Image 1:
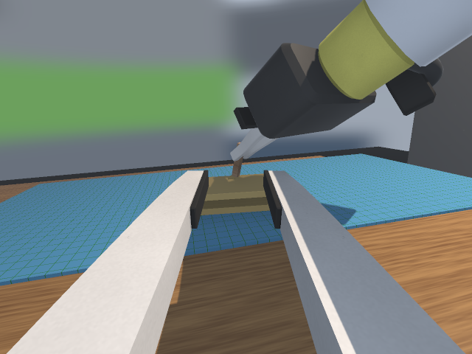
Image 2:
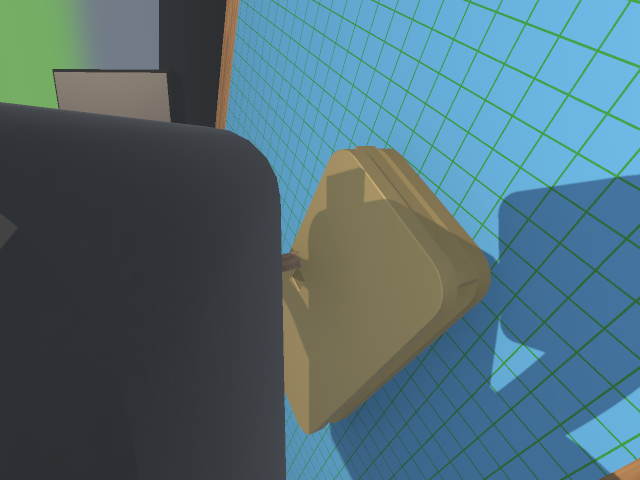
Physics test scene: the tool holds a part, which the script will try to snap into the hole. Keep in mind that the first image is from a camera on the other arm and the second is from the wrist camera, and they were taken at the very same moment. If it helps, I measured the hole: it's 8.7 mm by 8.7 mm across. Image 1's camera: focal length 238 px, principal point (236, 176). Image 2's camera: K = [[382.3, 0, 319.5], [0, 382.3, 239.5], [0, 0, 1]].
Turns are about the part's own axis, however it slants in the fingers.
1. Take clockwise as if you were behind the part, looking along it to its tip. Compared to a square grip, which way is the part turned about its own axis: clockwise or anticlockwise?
Anticlockwise
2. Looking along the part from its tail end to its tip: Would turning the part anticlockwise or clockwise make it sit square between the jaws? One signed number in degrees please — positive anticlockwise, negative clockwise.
-20.3
